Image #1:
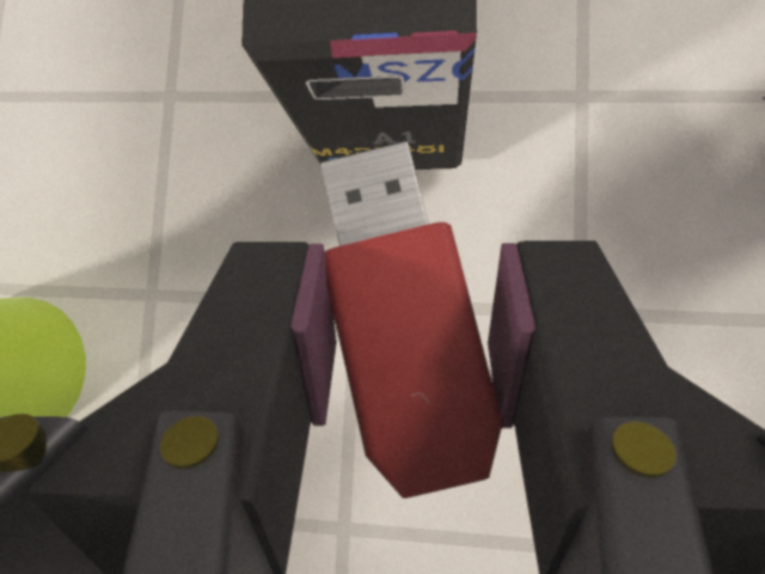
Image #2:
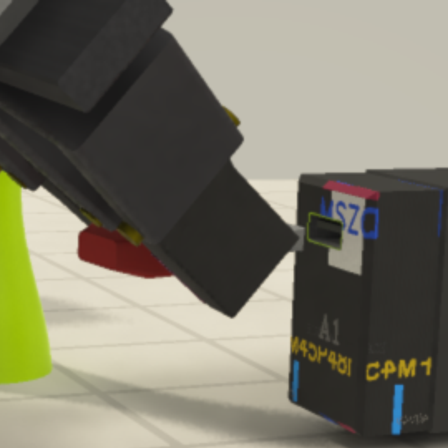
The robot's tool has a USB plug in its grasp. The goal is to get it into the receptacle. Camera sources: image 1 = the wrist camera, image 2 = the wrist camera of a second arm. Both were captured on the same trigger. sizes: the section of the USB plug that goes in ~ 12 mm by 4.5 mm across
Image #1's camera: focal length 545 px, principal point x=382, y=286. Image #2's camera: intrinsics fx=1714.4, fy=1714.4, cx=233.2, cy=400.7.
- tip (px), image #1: x=364, y=157
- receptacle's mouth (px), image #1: x=356, y=87
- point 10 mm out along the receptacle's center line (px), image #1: x=355, y=157
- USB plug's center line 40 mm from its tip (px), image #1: x=436, y=451
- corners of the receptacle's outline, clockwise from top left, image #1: x=307, y=81, x=400, y=76, x=403, y=94, x=316, y=98
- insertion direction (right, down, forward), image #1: [0.01, -0.99, 0.11]
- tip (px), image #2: x=283, y=233
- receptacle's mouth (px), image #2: x=325, y=231
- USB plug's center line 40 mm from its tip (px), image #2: x=115, y=248
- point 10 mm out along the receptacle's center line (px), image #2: x=279, y=232
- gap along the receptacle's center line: 10.0 mm
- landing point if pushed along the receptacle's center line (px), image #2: x=328, y=231
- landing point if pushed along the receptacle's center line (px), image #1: x=365, y=87
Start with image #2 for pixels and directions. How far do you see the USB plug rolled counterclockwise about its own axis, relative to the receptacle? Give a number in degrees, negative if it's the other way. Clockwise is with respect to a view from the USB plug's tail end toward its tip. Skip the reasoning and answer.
-3.0
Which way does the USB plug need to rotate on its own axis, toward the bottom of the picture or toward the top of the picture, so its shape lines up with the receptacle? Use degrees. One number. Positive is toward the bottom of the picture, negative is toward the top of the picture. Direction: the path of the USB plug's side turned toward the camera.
-3.0
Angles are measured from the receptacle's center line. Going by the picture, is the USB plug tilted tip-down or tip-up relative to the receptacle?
tip-up
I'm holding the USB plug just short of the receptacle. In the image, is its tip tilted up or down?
Up
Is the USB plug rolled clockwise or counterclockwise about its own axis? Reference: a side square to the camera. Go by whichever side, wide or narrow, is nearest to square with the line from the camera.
clockwise
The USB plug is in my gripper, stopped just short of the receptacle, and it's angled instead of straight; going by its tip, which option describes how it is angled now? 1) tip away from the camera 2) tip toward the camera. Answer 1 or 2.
1
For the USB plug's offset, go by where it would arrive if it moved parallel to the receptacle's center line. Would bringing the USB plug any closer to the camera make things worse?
Yes
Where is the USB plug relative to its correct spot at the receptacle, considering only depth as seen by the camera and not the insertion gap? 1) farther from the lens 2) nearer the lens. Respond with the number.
2
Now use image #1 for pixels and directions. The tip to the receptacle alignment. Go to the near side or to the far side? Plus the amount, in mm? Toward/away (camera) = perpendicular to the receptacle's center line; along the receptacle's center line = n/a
far side, 0.2 mm
